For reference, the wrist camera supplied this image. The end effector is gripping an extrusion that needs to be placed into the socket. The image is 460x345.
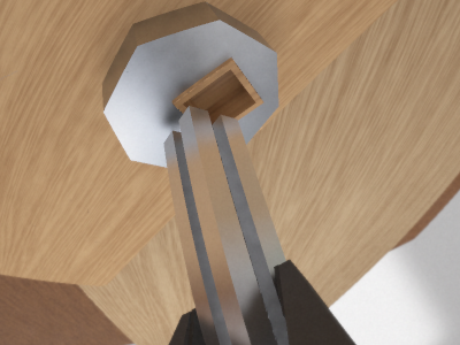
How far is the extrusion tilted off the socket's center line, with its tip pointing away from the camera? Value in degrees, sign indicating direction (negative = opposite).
-4
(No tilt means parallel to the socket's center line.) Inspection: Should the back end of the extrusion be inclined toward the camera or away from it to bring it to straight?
The back end should be inclined 4° toward the camera.
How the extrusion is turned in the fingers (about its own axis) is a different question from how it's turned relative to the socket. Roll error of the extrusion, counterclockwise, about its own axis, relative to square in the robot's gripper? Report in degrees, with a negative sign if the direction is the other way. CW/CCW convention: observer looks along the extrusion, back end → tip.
27
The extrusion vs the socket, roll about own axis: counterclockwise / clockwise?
counterclockwise
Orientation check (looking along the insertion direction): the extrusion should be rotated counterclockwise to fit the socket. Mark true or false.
False
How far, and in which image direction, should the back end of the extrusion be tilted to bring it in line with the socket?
7° to the right
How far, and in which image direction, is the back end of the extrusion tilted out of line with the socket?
7° to the left
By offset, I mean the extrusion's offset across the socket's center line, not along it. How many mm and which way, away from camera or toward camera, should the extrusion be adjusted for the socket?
6.0 mm toward the camera.
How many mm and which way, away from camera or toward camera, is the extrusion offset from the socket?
6.0 mm away from the camera.
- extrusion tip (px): (200,131)
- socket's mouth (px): (221,103)
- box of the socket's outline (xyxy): [182, 69, 256, 133]
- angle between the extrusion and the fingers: 37 degrees
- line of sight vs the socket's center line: 42 degrees
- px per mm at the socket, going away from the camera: 1.4
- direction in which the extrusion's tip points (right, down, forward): [-0.29, -0.81, 0.52]
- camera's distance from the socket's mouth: 17.5 cm
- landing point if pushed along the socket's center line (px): (196,123)
